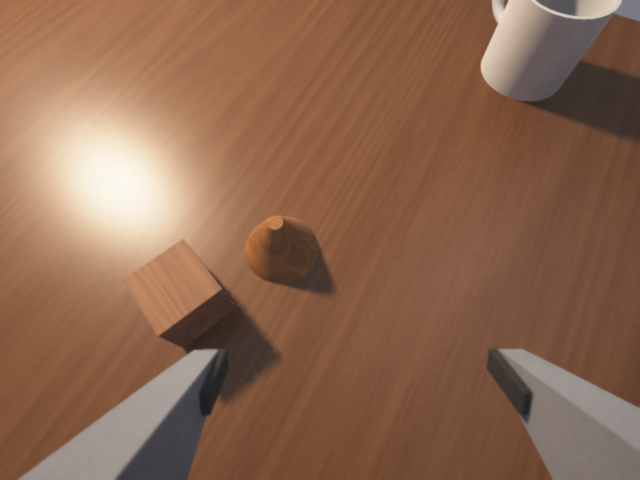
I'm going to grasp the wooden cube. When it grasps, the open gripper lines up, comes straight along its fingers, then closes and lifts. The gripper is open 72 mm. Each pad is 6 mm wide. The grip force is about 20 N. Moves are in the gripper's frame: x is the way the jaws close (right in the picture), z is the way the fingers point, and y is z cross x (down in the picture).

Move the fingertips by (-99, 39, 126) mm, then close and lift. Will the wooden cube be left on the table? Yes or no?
No
